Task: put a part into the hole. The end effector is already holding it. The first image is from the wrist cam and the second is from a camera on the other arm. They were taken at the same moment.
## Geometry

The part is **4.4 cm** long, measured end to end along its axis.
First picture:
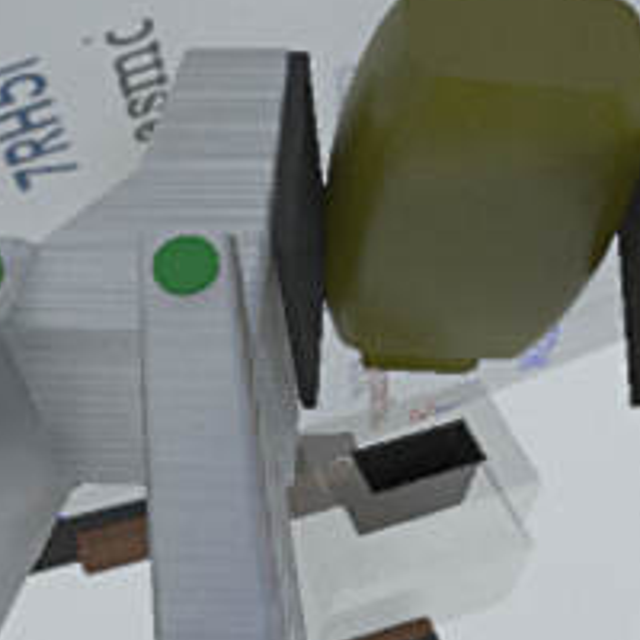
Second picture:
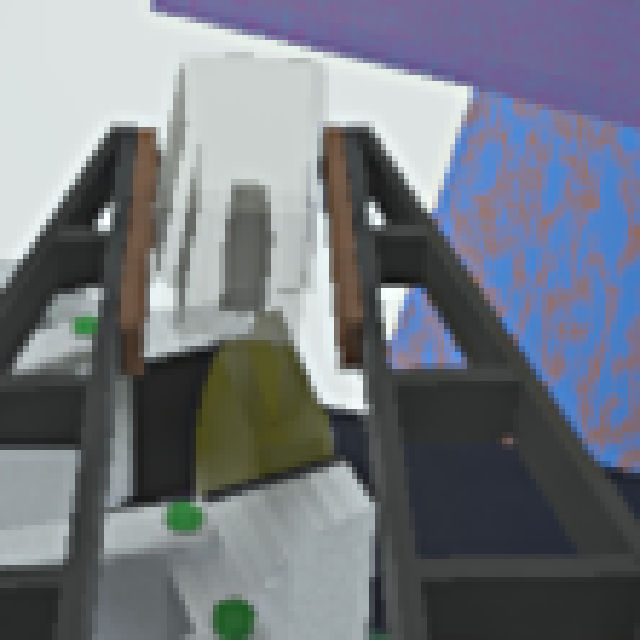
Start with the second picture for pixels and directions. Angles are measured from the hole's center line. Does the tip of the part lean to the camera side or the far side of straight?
It leans to the far side, by 4°.
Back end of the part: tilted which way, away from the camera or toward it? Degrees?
Toward the camera, 4°
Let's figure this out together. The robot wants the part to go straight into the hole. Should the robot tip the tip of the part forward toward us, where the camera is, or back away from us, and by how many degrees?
Forward toward us, 4 degrees.
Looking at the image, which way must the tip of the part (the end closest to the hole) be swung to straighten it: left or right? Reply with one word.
left
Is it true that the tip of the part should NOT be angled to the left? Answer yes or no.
no
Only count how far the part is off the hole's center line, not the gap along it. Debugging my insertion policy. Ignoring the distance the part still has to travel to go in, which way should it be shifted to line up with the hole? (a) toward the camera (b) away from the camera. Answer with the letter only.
b
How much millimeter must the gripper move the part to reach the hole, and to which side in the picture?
4.0 mm to the left
